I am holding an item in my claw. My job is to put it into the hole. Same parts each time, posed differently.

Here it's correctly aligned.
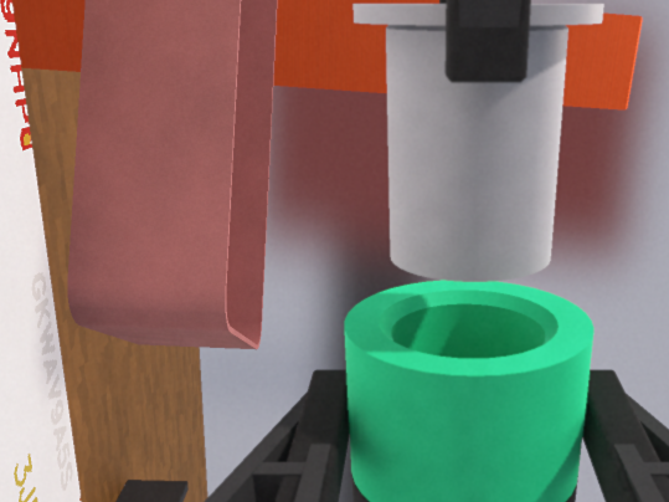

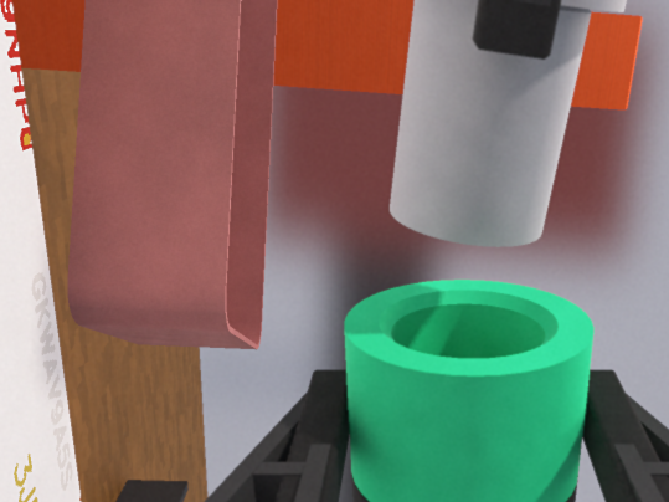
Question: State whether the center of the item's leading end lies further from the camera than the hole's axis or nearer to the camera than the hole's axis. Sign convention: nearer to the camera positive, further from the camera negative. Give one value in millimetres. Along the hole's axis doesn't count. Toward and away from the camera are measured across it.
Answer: -6

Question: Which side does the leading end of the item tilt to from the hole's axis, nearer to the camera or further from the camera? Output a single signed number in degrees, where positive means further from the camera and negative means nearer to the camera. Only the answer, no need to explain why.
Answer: 2

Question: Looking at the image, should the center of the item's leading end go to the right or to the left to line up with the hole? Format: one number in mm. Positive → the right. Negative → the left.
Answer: 1

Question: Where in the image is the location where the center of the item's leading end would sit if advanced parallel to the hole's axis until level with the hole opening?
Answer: [463, 305]

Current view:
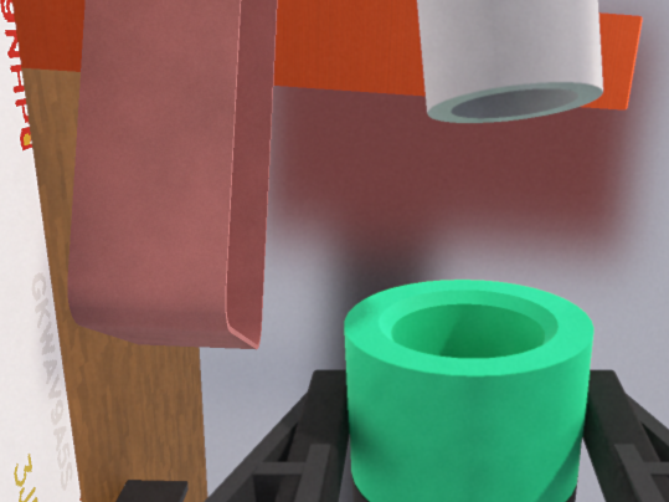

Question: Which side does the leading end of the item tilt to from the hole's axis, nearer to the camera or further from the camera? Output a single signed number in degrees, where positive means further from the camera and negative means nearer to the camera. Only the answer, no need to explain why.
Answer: -18

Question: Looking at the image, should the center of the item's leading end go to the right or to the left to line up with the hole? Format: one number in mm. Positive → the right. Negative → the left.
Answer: -5

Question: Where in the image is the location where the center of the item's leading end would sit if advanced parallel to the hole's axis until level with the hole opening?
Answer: [503, 320]

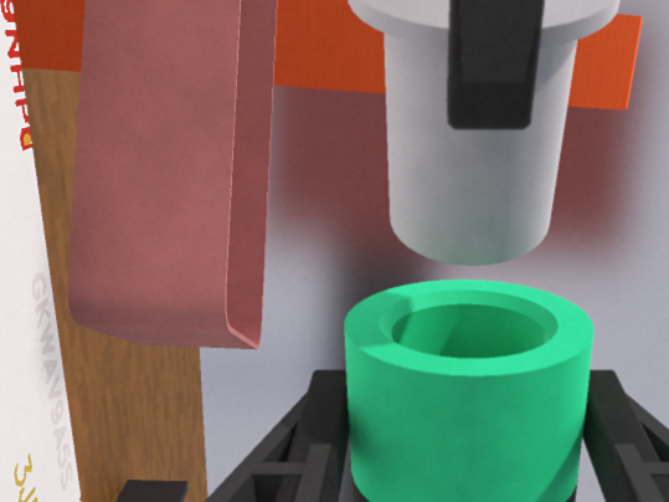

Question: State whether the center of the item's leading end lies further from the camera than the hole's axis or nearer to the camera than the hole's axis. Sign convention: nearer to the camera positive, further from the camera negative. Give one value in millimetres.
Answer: -3

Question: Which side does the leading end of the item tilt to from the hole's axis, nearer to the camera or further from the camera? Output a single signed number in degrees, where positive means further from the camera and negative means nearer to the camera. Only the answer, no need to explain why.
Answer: 20

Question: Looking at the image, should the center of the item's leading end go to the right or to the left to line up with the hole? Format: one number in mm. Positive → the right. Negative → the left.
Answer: 0

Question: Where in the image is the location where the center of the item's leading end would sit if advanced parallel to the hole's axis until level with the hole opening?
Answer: [466, 314]

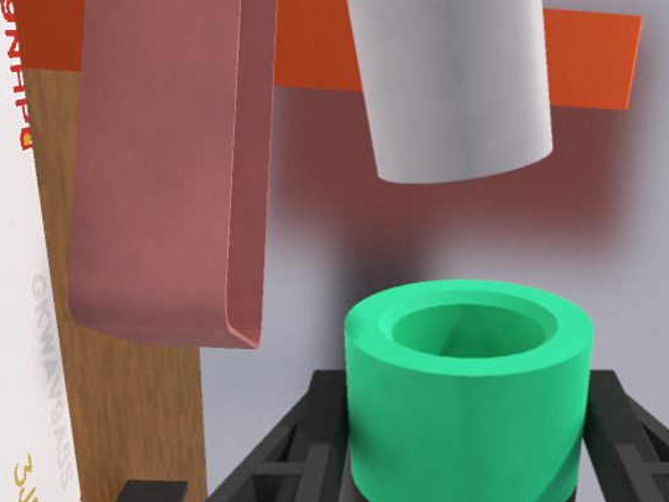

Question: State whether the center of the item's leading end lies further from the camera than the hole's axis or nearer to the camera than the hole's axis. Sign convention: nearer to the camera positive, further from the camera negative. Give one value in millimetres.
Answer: 4

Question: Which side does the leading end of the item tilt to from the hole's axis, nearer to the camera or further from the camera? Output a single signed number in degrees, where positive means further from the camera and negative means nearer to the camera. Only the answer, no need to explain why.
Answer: 1

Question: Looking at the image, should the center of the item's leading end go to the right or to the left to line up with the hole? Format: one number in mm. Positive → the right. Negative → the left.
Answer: 1

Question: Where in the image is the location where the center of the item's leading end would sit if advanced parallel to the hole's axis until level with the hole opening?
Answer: [459, 330]

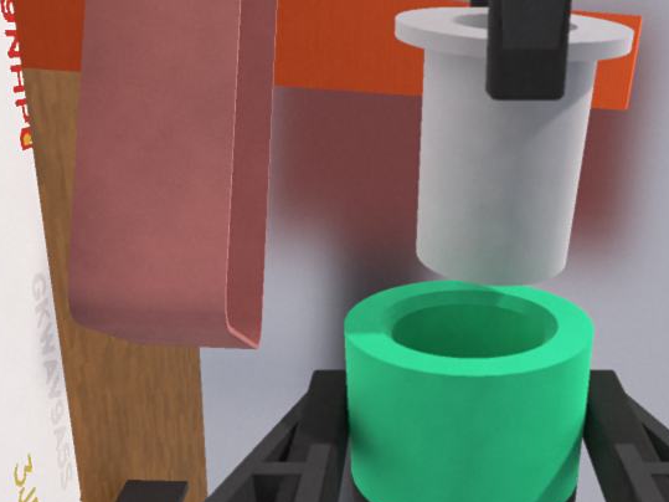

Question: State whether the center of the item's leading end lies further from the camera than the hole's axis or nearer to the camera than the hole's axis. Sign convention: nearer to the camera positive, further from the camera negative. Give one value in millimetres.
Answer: -7

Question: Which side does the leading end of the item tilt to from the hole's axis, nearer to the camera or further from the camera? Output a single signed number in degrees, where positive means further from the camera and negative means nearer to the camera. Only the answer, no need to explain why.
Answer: 6

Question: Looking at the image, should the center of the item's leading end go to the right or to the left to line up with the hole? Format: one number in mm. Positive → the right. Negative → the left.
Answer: -3

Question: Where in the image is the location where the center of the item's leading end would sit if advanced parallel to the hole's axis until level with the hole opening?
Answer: [488, 303]

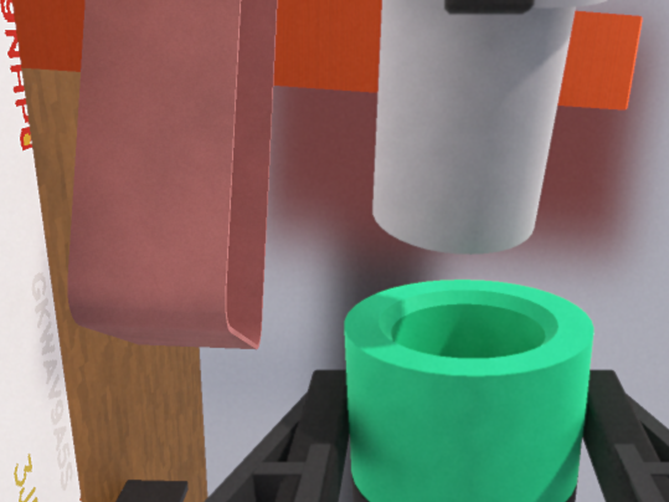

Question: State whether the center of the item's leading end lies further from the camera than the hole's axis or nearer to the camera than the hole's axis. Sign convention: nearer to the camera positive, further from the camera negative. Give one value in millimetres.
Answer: -1

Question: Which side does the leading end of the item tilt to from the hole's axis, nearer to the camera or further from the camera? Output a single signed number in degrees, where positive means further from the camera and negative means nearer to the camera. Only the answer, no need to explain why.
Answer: 11

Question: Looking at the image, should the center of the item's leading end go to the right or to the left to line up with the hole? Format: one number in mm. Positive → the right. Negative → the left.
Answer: 2

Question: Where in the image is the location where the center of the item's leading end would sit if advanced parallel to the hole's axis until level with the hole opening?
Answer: [451, 318]

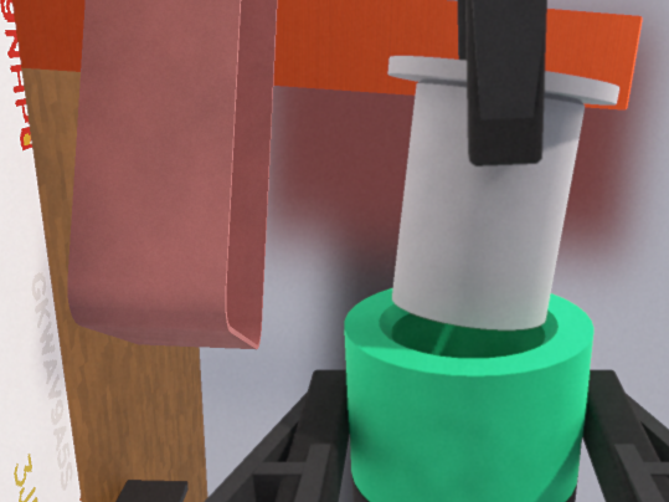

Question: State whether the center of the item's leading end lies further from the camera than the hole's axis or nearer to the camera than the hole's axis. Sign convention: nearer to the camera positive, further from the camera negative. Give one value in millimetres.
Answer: 0

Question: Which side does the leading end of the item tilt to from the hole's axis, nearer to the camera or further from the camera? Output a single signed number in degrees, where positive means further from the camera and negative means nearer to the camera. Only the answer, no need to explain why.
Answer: -8

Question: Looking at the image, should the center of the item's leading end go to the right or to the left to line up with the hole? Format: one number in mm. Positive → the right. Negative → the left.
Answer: 0

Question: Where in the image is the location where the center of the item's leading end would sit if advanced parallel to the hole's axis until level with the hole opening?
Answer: [468, 320]
